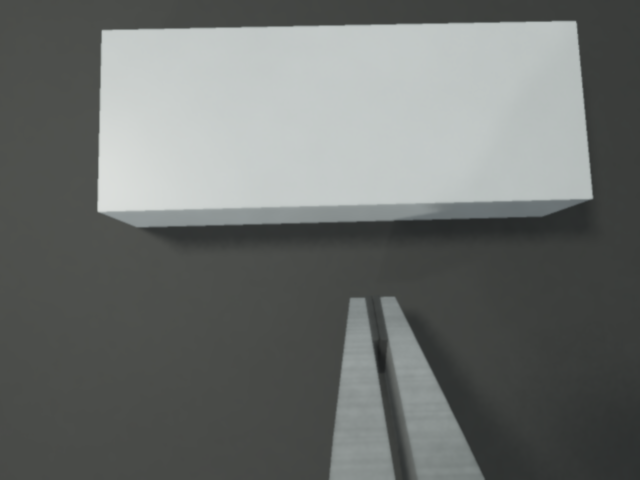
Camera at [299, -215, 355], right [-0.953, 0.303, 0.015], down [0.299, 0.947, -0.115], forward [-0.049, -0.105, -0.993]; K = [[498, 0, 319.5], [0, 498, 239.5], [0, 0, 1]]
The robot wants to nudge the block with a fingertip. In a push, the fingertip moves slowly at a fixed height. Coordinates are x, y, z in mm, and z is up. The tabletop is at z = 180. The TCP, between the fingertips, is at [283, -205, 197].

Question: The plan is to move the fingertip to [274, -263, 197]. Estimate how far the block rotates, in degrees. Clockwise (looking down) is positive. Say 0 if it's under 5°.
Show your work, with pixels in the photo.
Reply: The push goes from [370, 312] to [342, 133].
In the photo, it goes mostly up.
The center of mass is at [341, 131].
The push's line passes through the center of mass.
Pushing up, through the center of mass, slides it with almost no turn.
Answer: 0

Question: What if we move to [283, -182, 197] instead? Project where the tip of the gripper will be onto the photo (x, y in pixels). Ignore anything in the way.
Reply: [394, 383]

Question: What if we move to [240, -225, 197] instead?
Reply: [476, 211]

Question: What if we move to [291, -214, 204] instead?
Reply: [341, 292]

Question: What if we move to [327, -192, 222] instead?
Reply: [236, 418]
